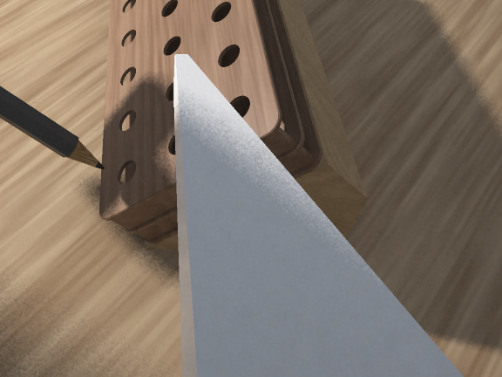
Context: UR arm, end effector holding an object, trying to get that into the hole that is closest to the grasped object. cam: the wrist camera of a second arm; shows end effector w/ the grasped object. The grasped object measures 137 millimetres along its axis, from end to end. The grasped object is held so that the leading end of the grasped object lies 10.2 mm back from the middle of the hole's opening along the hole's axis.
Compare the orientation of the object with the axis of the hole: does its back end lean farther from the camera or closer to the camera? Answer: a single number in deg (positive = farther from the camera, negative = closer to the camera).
8
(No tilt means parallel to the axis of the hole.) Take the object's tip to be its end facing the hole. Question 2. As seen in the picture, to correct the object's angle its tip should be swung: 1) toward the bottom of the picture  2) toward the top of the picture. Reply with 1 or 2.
2
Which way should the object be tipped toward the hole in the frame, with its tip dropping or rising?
rising
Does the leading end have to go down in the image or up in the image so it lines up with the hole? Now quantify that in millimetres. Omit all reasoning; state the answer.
Up, 3.7 mm
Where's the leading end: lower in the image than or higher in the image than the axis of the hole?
Lower
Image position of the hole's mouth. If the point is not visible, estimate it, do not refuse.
(126, 172)
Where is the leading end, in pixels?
(103, 168)
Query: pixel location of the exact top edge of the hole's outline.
(133, 160)
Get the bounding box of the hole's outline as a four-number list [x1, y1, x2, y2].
[117, 160, 136, 184]
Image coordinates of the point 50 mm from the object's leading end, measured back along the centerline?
(3, 104)
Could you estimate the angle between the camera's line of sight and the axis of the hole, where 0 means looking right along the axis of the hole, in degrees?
55°
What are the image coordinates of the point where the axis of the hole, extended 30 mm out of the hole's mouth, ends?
(73, 140)
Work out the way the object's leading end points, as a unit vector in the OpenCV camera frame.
[0.72, 0.54, 0.43]
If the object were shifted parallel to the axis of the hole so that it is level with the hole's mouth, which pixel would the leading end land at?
(121, 178)
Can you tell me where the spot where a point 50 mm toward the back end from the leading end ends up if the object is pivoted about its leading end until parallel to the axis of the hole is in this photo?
(5, 111)
